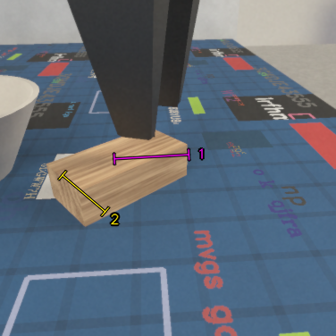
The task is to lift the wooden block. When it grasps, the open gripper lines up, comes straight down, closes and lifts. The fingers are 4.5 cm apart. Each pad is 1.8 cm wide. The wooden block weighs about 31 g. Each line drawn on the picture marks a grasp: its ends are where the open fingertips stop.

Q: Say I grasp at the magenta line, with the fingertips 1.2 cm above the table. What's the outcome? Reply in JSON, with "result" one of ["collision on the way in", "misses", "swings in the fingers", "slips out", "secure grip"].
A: {"result": "collision on the way in"}
